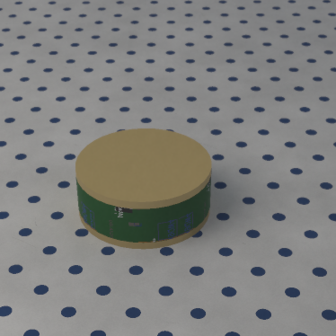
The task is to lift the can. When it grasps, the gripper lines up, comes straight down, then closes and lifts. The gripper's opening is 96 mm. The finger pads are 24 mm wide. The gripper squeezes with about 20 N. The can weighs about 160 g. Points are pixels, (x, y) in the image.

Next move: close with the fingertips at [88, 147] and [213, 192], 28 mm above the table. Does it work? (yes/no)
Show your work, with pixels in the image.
Way in: clear.
The fingers overlap it by 7 mm from their tips.
Width at the pads: 84 mm
Once gripped, the pads press on it head-on.
Weight: about 160 g
Center of mass: [143, 185], 5 mm horizontally from the middle of where it's gripped
The pads can hold that.
Answer: yes
